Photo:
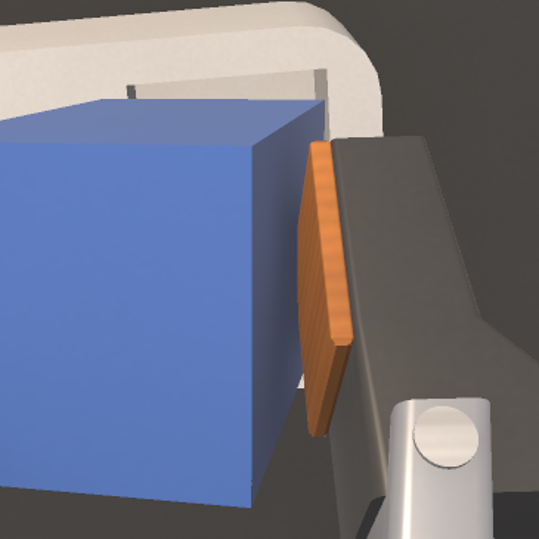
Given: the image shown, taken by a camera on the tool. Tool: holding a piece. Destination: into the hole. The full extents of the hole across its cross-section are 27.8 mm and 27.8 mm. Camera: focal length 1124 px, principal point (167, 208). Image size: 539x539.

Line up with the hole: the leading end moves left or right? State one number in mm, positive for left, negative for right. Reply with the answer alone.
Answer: -3.3
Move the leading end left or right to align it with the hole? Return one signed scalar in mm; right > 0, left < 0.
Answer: 3.3
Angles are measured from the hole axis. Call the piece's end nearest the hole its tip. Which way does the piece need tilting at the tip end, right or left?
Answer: Left
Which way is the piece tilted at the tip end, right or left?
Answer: Right
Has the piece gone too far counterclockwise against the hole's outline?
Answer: No
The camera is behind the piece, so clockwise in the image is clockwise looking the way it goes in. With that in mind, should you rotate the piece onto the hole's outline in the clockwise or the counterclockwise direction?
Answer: Rotate it in the counterclockwise direction.
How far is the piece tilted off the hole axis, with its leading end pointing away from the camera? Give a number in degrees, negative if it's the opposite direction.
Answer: 11
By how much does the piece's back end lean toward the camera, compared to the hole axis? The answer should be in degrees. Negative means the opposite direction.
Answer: 11
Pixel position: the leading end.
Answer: (212, 210)
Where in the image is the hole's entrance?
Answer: (233, 172)
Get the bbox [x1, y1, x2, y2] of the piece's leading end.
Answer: [103, 98, 324, 323]
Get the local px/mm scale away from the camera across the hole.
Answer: 6.7
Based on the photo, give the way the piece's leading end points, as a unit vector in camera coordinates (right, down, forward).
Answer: [0.23, -0.15, 0.96]
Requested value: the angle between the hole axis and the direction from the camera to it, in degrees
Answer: 17
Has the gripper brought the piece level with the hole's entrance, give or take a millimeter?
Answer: no
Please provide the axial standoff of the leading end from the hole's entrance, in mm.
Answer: 22.9
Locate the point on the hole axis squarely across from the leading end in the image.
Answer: (240, 226)
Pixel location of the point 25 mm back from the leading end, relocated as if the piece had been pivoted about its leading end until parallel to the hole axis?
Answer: (217, 288)
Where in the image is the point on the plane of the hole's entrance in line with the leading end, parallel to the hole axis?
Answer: (208, 159)
